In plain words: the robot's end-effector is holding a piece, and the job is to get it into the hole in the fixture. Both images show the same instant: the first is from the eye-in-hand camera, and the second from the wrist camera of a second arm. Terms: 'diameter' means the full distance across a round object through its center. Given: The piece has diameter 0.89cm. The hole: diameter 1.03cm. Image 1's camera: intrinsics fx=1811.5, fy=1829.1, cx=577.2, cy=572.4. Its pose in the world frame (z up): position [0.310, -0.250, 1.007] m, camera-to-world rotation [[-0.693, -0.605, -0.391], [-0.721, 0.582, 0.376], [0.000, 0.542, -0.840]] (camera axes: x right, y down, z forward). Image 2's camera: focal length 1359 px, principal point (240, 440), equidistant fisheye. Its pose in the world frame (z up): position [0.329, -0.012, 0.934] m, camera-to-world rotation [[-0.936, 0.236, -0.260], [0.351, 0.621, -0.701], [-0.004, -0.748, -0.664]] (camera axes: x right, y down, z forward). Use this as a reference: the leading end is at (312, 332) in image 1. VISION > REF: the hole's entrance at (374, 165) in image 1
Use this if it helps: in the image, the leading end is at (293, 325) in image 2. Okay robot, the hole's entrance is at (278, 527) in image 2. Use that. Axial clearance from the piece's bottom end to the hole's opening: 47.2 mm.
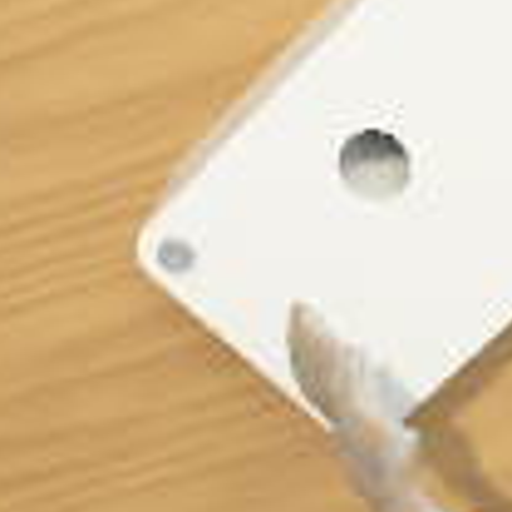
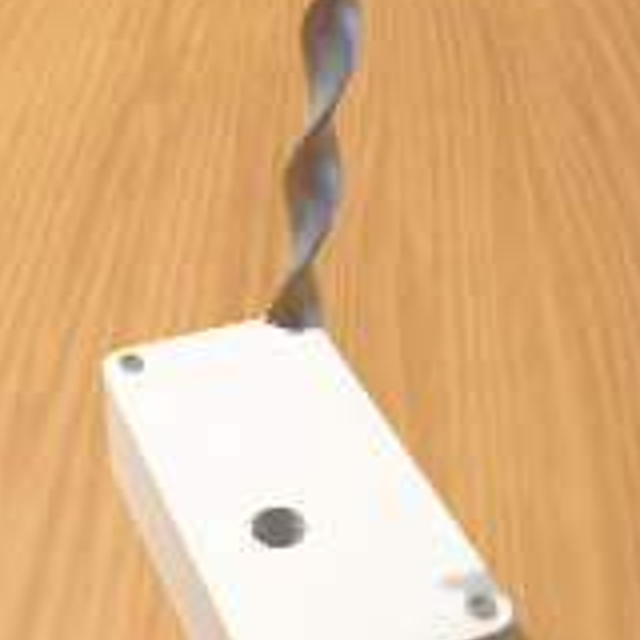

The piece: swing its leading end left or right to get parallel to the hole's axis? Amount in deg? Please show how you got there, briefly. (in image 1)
Leading end at (312, 332)
30 mm back along its center line: (376, 443)
If it were straight, that would be at (277, 457)
The difference has a component of 92.0 px right
At about 9.63 px/mm, that's 92.0 / 9.63 = 9.6 mm
Its back end leans asin(9.6 / 30) = 19° that way, so its leading end points left
=> right, 19°
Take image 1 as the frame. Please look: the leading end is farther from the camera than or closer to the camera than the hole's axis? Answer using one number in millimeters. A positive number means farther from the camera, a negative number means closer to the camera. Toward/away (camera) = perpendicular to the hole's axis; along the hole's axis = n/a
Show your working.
Image 1: leading end at (312, 332), hole at (374, 165)
Image 2: leading end at (293, 325), hole at (278, 527)
Let g be the gap along the axis, d the offset away from image 1's camera, and s the offset to the right in image 1
s ≈ -2.1 mm
In image 1 it looks 20.5 mm out along the axis: 0.36 g + 0.93 d + 0.01 s = 20.5
In image 2 it looks 30.3 mm out along the axis: 0.7 g - 0.45 d + 0.55 s = 30.3
Solving: g = 47.3 mm, d = 3.7 mm
=> 3.7
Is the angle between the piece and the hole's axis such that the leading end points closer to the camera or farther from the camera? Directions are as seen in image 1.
farther
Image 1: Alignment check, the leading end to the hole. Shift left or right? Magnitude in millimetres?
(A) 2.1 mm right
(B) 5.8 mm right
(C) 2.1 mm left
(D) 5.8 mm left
A
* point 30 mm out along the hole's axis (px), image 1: (352, 251)
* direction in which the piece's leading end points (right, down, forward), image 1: [-0.34, -0.49, 0.80]
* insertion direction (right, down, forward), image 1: [0.00, -0.54, 0.84]
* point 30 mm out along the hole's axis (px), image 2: (281, 395)
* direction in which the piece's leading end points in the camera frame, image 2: [-0.11, 0.92, 0.38]
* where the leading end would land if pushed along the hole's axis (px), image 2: (287, 543)
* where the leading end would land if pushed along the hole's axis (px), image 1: (353, 186)
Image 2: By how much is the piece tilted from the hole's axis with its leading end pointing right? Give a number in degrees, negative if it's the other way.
-6
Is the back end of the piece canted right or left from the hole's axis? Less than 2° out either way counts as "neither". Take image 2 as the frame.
right
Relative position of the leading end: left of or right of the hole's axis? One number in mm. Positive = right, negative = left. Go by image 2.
1.6
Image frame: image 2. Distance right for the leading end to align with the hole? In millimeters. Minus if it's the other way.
-1.6
